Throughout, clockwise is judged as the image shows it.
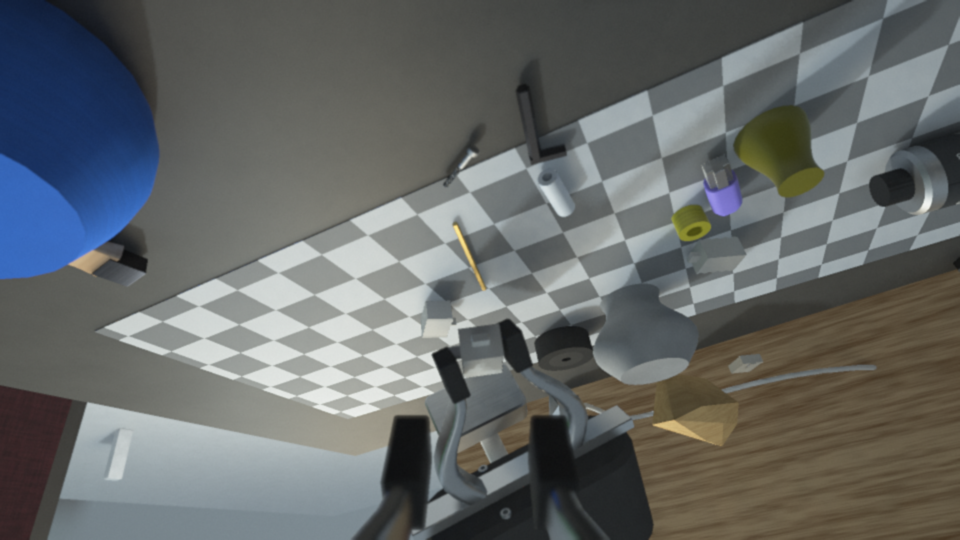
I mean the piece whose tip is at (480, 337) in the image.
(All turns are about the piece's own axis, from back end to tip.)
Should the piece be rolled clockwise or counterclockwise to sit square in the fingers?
Counterclockwise
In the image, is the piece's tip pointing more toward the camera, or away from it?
Toward
